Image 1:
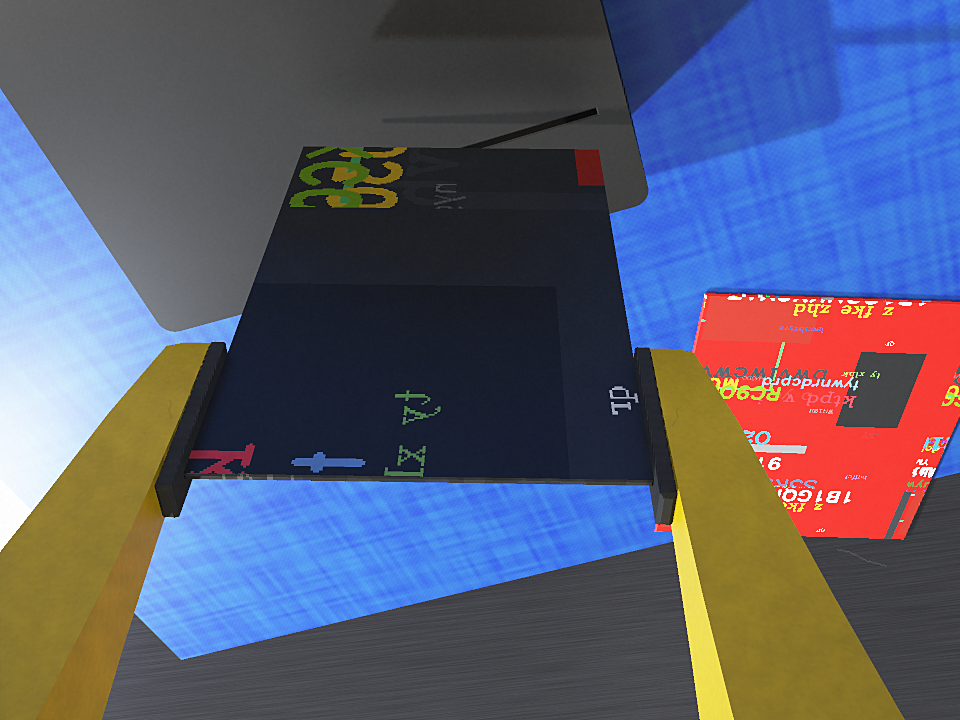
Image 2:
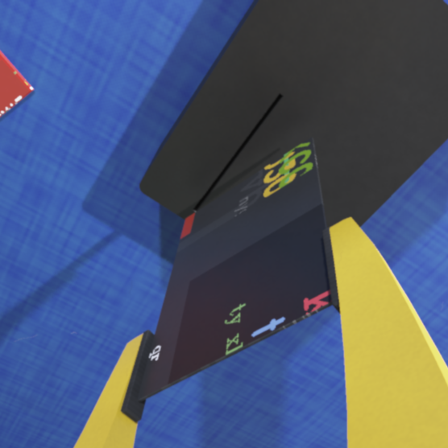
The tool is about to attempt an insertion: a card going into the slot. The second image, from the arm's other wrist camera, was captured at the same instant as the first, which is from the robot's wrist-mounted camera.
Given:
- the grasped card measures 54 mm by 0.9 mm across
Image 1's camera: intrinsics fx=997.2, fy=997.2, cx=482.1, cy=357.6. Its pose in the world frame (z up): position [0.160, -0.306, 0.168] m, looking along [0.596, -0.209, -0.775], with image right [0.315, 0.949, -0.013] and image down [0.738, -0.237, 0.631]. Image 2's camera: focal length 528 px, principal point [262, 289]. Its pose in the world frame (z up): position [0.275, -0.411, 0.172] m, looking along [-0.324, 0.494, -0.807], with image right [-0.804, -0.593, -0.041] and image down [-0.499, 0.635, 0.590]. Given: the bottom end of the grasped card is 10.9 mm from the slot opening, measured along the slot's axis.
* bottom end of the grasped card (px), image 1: [450, 149]
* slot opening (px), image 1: [461, 151]
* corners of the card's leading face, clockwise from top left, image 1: [311, 146], [591, 148], [590, 153], [311, 150]
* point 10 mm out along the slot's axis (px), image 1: [460, 176]
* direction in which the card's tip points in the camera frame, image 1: [0.02, -0.61, 0.79]
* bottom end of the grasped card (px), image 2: [246, 180]
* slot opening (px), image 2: [234, 157]
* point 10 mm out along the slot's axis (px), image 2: [232, 168]
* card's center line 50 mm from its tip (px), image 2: [238, 262]
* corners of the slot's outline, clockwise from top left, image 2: [277, 96], [280, 99], [197, 209], [194, 208]
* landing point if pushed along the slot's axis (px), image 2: [248, 167]
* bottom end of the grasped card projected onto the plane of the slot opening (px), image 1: [453, 123]
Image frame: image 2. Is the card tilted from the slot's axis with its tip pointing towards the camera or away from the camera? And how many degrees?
towards, 1.0°
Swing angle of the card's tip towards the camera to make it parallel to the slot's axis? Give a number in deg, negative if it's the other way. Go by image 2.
-1.0
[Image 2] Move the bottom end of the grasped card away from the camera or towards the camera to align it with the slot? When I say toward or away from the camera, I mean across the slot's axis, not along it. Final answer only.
towards
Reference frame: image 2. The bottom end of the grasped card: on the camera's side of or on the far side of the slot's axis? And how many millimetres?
far side, 3.0 mm
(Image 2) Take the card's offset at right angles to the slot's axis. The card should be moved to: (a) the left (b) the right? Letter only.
a
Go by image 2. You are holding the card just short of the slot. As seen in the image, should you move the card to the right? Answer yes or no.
No
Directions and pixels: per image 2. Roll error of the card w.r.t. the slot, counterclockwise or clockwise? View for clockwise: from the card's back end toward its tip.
clockwise
